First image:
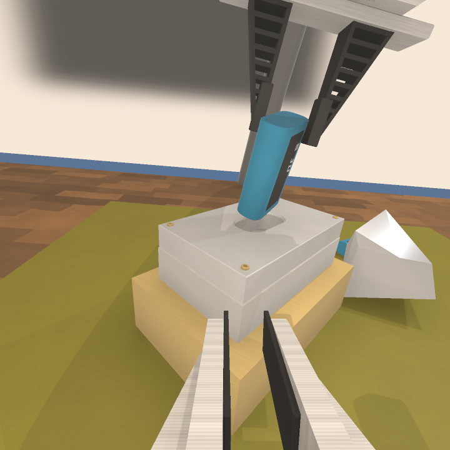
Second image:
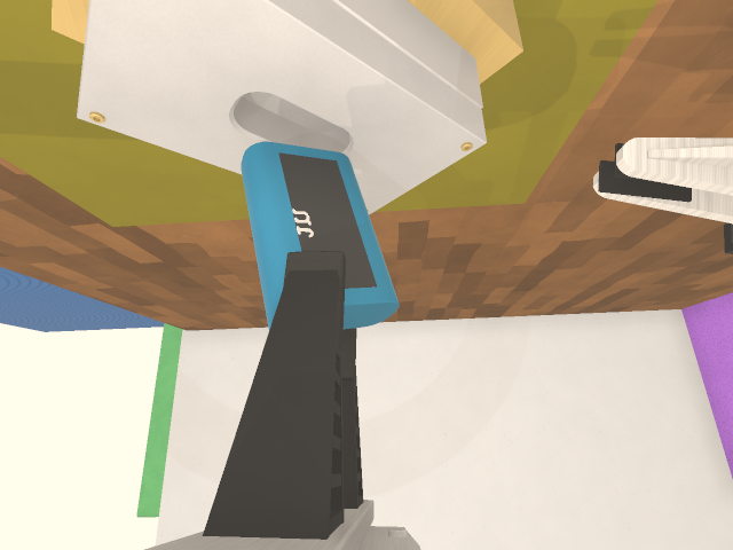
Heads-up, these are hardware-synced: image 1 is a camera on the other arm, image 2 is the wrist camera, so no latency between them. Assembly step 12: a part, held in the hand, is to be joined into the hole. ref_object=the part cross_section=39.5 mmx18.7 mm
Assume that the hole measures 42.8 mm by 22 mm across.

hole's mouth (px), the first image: [260, 220]
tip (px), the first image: [258, 205]
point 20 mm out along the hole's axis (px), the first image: [264, 194]
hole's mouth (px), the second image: [294, 132]
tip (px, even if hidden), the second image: [298, 166]
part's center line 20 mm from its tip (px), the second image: [309, 209]
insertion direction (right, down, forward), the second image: [-0.03, -0.95, 0.32]
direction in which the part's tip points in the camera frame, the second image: [-0.27, -0.86, 0.43]
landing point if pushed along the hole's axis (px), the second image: [299, 138]
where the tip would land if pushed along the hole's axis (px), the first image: [256, 221]

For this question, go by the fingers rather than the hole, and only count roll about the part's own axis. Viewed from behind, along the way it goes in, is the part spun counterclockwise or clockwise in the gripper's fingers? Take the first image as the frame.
clockwise

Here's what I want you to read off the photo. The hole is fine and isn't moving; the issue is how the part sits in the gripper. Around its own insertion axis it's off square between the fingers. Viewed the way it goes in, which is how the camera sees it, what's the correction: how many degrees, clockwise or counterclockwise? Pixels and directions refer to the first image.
29 degrees counterclockwise

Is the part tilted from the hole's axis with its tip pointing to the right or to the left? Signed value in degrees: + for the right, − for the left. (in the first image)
-9

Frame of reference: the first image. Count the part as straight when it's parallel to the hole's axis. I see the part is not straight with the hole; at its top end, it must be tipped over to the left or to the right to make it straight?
It must be tipped to the left.

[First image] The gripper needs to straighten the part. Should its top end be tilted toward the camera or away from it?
away

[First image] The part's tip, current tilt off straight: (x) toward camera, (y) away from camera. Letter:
y

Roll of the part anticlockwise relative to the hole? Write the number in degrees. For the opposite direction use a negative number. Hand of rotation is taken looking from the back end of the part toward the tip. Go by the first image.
12

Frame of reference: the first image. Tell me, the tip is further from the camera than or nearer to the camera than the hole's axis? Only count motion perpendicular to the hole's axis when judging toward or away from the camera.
nearer

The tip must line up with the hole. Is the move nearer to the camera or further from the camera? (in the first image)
further

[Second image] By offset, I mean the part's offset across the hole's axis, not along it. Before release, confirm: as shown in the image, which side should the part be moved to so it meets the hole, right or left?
Left

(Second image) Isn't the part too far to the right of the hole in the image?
Yes
